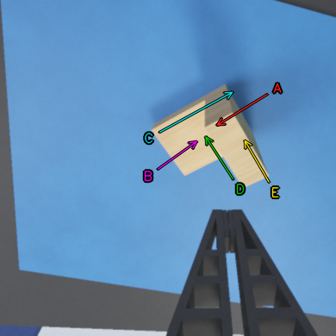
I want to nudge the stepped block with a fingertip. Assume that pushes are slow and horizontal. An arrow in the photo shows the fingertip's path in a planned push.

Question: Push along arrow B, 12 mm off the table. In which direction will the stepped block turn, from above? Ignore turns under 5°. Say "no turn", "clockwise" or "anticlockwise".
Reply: no turn
